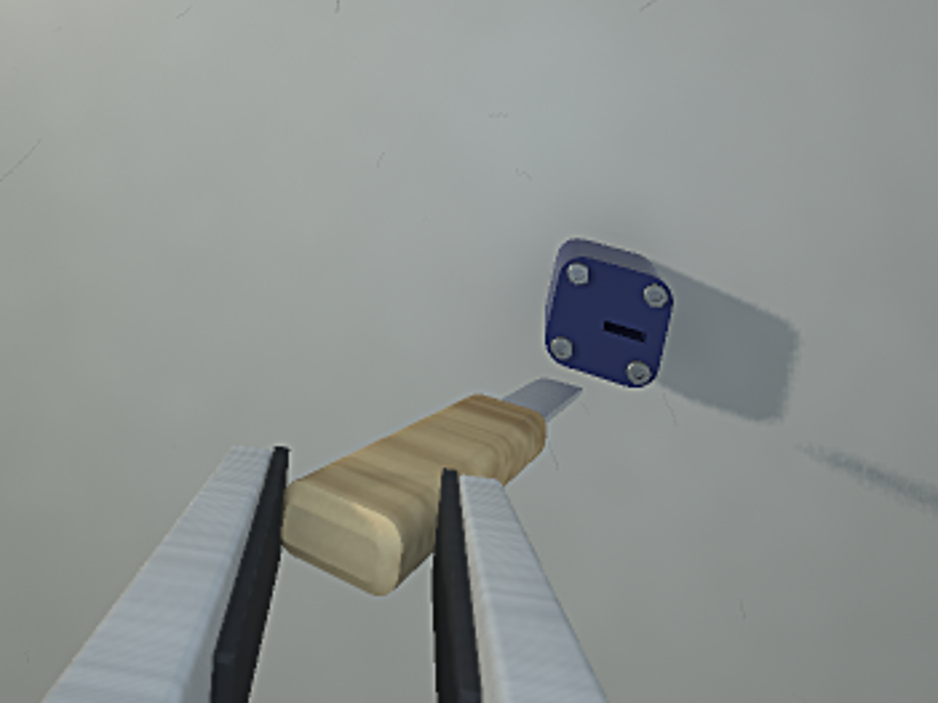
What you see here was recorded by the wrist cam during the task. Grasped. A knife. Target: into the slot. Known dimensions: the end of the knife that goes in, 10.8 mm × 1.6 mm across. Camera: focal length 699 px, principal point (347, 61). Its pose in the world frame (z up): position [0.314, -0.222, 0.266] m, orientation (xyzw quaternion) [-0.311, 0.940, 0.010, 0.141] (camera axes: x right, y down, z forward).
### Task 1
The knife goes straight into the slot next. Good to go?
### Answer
No. Tilt the knife's tail end 11° right and 13° away from the camera, pivoting on its tip. Roll it 7° clockwise, as seen from its tail end. Move the knife 19.6 mm right and 3.0 mm towards the camera. Then push it straight in.

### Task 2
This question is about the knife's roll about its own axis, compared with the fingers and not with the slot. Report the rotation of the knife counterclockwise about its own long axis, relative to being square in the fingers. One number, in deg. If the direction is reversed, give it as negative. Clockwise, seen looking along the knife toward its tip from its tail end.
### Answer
-4

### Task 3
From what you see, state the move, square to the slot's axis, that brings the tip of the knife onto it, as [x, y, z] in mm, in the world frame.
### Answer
[-11.0, -16.5, 0.0]

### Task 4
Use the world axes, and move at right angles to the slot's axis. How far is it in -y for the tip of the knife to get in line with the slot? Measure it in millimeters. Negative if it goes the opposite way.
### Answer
16.5

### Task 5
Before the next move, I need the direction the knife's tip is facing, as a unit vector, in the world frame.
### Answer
[-0.29, 0.01, -0.96]
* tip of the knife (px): (563, 384)
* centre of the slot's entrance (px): (624, 331)
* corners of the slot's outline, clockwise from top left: (604, 320), (647, 333), (644, 343), (602, 330)
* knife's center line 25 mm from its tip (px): (540, 399)
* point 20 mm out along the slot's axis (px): (632, 353)
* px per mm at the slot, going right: 3.5
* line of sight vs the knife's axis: 15°
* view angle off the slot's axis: 17°
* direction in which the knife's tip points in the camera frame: [0.48, 0.24, 0.84]

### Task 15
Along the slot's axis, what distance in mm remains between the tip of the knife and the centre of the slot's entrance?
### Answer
Hard to tell at this size: about 22 to 48 mm. A closer look would settle it.
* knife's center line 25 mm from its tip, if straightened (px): (566, 424)
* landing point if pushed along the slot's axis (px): (560, 347)
